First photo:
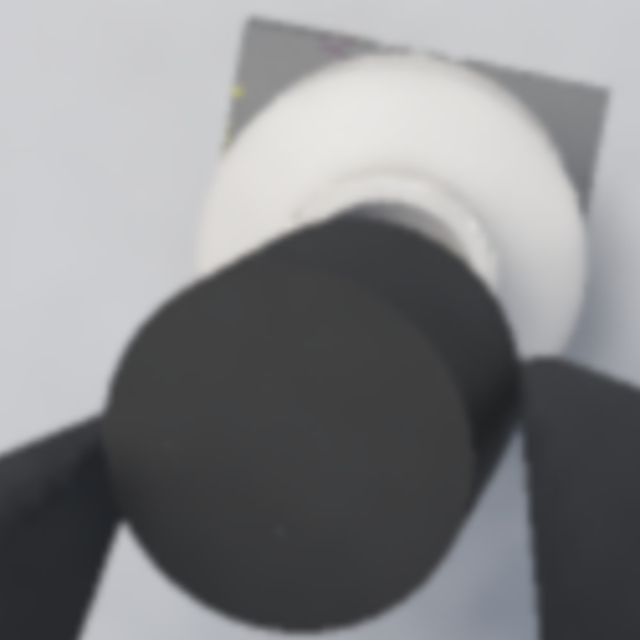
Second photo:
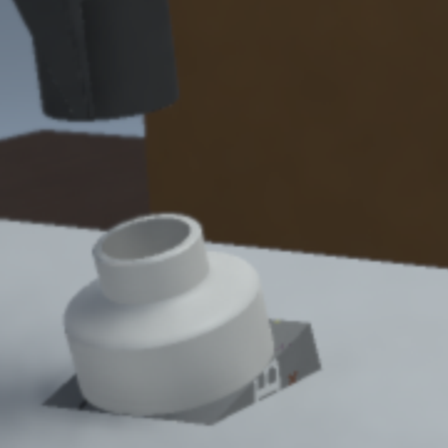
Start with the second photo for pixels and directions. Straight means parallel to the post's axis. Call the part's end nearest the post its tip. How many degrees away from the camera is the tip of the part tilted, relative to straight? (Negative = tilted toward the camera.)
-8°
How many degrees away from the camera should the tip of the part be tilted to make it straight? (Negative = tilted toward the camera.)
8°
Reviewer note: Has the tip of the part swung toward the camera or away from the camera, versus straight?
The tip has swung 8° toward the camera.
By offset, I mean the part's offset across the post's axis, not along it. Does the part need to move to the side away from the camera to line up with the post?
No
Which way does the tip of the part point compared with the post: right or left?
Left
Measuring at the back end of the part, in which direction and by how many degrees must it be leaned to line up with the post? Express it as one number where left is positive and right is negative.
+6°
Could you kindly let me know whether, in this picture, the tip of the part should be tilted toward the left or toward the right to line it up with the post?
The tip should be tilted toward the right.
